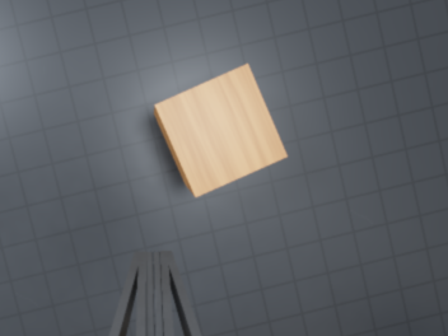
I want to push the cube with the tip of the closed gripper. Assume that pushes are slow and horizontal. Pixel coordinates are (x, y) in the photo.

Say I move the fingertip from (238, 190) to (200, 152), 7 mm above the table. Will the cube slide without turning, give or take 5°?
No.
